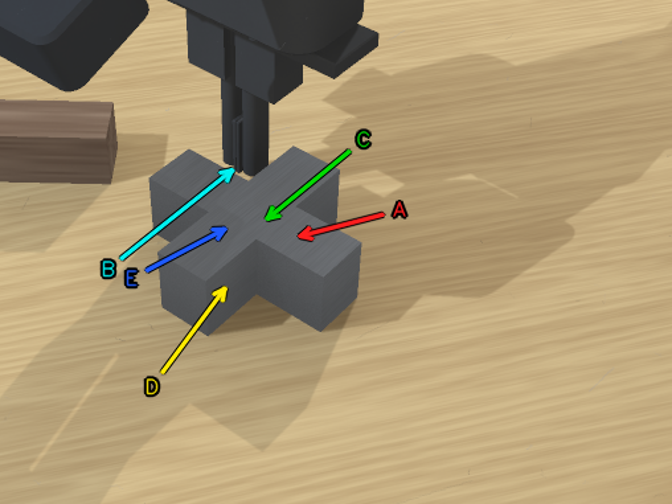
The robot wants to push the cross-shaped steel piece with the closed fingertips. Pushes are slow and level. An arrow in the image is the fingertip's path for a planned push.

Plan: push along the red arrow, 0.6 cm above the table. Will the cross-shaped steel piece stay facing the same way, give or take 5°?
No
